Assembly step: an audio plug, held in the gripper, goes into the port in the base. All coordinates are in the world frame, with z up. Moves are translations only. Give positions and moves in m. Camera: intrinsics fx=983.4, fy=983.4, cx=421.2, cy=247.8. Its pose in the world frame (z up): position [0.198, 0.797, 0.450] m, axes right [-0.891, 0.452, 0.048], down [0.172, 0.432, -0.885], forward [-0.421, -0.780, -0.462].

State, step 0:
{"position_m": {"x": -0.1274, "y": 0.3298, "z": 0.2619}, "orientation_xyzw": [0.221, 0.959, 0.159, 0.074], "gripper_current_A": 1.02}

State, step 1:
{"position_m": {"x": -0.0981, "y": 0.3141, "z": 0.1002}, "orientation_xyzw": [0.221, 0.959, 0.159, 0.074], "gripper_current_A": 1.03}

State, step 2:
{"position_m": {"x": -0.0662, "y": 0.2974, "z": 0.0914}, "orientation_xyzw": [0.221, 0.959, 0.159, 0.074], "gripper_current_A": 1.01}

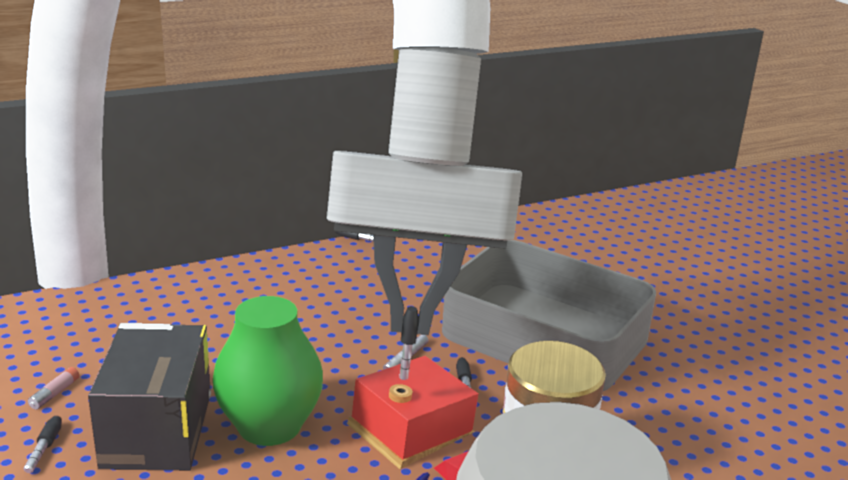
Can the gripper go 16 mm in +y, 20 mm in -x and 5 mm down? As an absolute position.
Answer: {"x": -0.0862, "y": 0.3134, "z": 0.0864}
